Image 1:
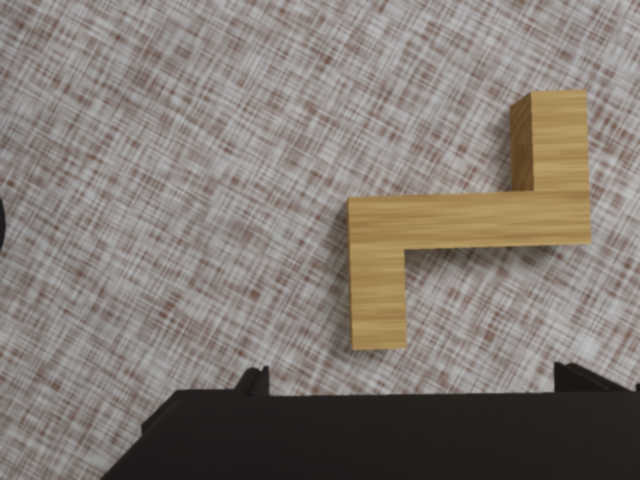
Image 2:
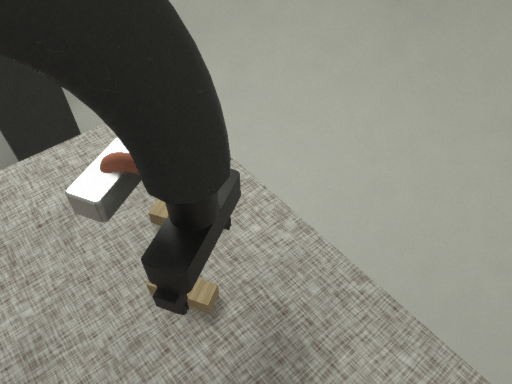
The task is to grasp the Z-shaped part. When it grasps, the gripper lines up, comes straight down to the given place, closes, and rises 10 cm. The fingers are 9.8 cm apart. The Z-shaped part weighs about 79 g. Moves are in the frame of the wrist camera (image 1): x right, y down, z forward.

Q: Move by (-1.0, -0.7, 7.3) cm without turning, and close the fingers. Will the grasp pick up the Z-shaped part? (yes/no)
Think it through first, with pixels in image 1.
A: Open fingertips: (270, 319) and (447, 316)
Their height above the table: 0.6 cm
Way in: clear.
The fingers overlap it by 1.6 cm from their tips.
Width at the pads: 2.7 cm
Once gripped, the pads press on it head-on.
Weight: about 79 g
Center of mass: (460, 221), 7.0 cm horizontally from the middle of where it's gripped
The pads can hold that.
Answer: yes

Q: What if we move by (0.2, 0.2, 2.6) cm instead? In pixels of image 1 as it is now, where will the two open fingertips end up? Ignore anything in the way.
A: (282, 364) and (515, 361)

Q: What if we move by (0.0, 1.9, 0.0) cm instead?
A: (269, 440) and (553, 437)

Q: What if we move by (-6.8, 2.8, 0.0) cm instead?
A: (75, 464) and (356, 462)

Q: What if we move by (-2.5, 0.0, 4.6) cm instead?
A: (231, 346) and (437, 343)

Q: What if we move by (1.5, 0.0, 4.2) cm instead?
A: (313, 349) and (525, 346)

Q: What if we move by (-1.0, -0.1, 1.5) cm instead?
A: (249, 368) and (501, 364)

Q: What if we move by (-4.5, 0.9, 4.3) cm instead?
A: (187, 366) and (396, 363)

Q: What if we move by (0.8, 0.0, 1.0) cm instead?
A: (293, 375) and (556, 371)
